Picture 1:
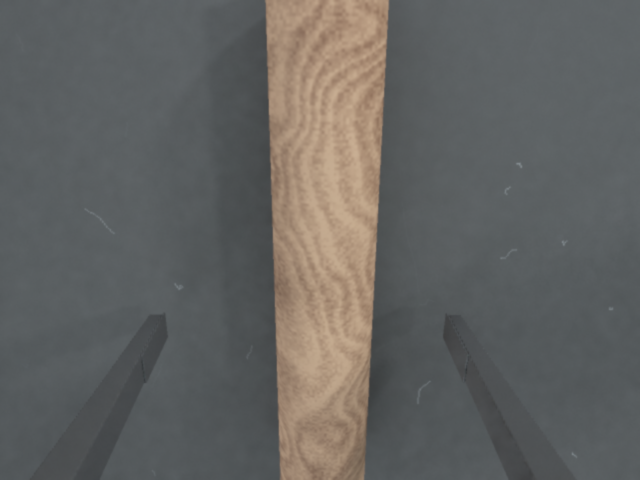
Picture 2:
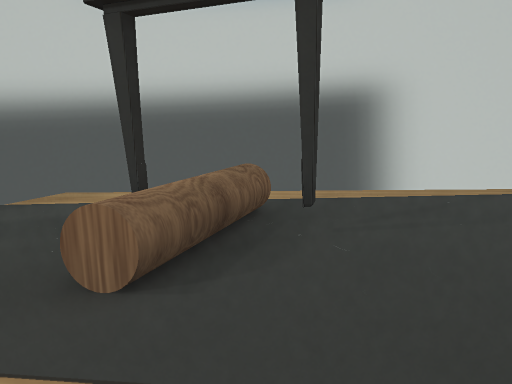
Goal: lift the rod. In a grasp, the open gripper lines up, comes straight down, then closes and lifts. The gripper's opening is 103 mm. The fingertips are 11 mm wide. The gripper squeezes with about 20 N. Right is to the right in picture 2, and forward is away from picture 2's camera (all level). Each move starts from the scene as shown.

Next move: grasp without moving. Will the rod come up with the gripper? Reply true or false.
true

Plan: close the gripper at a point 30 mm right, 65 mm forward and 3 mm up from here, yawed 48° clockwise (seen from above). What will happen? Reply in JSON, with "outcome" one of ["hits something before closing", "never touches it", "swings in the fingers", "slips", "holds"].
{"outcome": "slips"}

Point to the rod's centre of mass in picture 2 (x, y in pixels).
[197, 207]

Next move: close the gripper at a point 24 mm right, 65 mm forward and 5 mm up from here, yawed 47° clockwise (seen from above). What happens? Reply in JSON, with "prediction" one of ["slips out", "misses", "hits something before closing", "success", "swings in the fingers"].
{"prediction": "slips out"}

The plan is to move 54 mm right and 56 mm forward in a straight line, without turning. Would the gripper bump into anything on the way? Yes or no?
Yes

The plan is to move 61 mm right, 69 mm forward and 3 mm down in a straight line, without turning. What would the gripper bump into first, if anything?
The rod

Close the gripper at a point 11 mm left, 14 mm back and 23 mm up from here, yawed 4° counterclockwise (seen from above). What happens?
The fingers miss it, and close on air.

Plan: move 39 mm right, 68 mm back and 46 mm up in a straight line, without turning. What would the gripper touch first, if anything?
Nothing

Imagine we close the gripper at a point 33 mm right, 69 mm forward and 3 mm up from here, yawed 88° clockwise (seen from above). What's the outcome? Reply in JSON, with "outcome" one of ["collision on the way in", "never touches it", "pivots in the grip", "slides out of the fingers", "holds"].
{"outcome": "collision on the way in"}

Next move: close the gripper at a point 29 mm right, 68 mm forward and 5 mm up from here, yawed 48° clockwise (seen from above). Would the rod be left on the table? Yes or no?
Yes

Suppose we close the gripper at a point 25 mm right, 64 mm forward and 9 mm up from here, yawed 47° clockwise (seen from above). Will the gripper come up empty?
Yes

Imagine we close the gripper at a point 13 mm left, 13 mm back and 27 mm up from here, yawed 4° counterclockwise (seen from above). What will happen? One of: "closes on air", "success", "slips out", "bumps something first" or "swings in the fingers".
closes on air

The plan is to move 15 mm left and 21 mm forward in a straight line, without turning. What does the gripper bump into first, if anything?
Nothing

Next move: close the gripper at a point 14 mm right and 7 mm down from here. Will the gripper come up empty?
No
